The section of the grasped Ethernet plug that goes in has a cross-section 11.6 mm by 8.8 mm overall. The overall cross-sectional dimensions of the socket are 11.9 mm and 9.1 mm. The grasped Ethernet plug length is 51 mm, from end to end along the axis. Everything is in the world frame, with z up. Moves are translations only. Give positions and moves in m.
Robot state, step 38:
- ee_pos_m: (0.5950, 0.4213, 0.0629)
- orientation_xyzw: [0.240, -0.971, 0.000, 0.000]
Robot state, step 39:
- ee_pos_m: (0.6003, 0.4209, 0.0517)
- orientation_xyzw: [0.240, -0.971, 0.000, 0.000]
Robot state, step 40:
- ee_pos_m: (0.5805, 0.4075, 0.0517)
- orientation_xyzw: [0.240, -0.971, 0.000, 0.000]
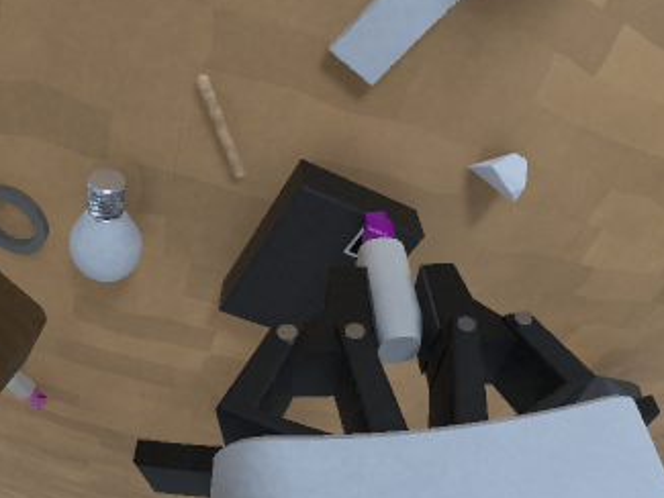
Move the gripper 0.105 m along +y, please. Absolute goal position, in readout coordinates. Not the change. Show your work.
Now at (0.5805, 0.4075, 0.0517)
Move by (0.0000, 0.1050, 0.0000)
x: 0.5805 + 0.0000 = 0.5805
y: 0.4075 + 0.1050 = 0.5125
z: 0.0517 + 0.0000 = 0.0517
=> (0.5805, 0.5125, 0.0517)

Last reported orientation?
[0.240, -0.971, 0.000, 0.000]

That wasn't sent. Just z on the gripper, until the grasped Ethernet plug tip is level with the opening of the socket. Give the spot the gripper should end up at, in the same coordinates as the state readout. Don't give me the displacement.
(0.5805, 0.4075, 0.0482)
